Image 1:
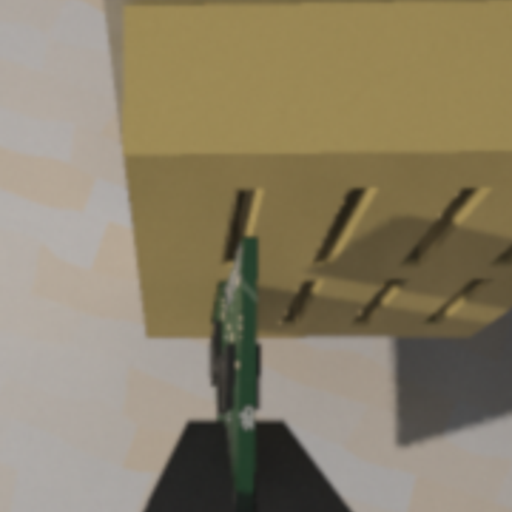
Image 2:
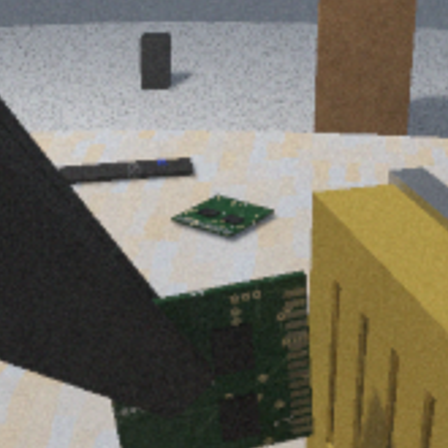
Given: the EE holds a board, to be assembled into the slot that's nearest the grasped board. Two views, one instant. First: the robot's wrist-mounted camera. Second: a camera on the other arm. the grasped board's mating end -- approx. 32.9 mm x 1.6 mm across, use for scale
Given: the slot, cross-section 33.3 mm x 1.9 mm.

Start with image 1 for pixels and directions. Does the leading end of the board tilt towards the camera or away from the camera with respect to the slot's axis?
towards

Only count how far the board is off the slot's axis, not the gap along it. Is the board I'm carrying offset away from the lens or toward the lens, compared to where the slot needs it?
It's offset toward the lens.

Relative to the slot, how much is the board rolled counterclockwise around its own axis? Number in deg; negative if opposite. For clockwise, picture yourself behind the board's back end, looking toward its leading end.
0
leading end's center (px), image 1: (240, 263)
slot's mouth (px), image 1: (239, 233)
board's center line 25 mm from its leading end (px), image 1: (235, 487)
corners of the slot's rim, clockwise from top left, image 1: (238, 191), (257, 190), (239, 266), (224, 266)
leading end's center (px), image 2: (309, 356)
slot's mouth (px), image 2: (332, 369)
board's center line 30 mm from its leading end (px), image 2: (137, 393)
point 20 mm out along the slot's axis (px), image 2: (222, 389)
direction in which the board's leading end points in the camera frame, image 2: [0.94, -0.21, 0.27]
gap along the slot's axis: 4 mm
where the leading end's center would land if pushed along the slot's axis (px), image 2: (333, 352)
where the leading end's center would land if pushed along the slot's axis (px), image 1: (239, 225)
